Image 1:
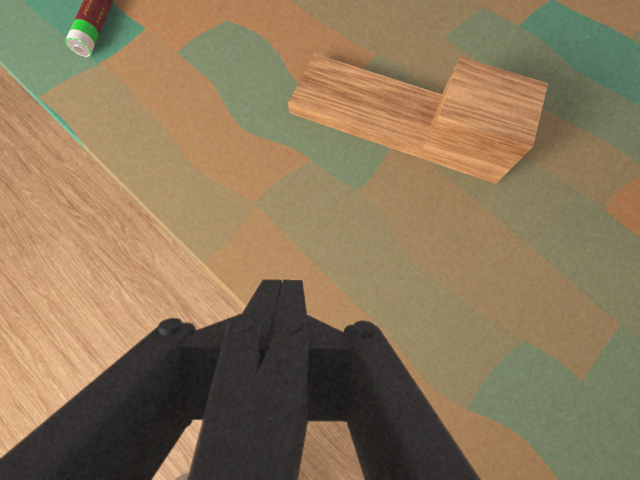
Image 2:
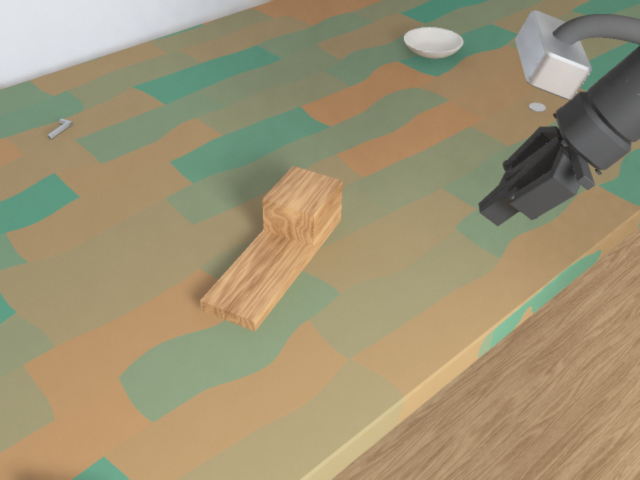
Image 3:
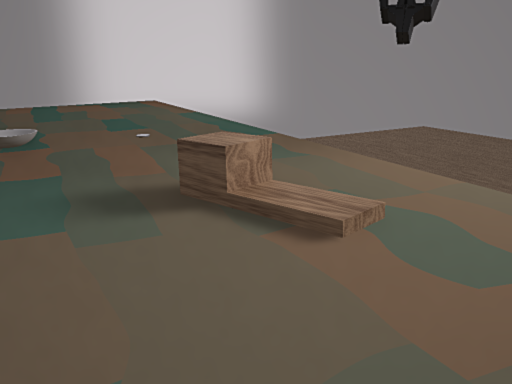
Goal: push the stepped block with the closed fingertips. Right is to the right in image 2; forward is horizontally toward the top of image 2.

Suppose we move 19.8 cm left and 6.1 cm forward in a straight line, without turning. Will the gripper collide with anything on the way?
No.
